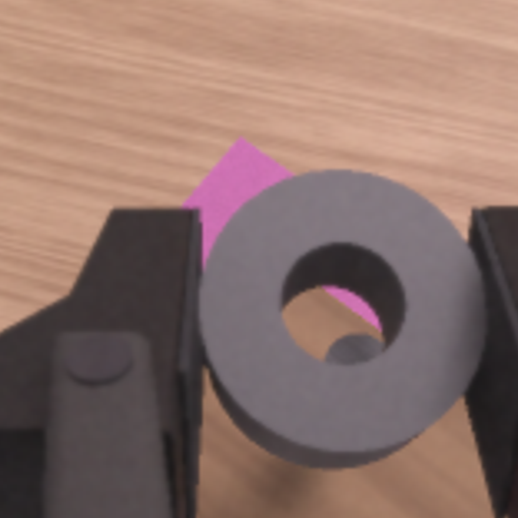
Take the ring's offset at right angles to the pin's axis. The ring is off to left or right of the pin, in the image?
Left
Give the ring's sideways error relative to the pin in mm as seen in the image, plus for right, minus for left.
-4 mm
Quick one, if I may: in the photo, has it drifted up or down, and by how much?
Up, 1 mm
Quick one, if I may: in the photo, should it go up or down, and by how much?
Down, 1 mm
